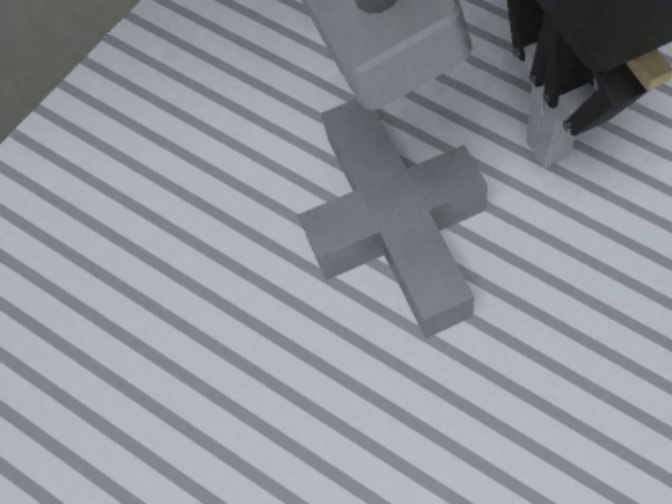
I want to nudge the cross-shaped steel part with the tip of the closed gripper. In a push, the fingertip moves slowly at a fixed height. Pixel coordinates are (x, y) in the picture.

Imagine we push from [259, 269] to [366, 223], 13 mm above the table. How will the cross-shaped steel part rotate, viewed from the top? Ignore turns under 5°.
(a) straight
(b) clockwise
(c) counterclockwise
a
